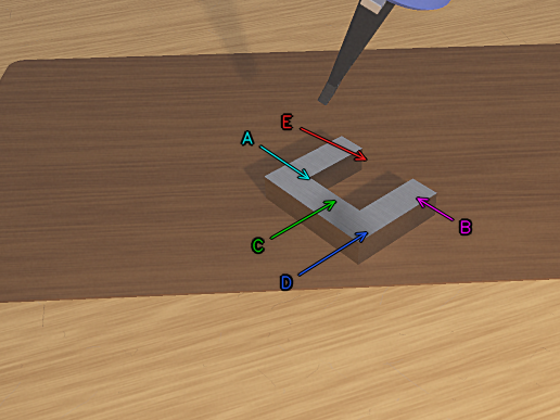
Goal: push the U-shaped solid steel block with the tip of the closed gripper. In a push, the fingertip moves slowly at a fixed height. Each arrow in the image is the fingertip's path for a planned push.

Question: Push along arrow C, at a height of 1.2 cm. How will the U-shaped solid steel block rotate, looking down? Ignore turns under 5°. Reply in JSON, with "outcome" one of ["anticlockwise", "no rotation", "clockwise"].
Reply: {"outcome": "no rotation"}
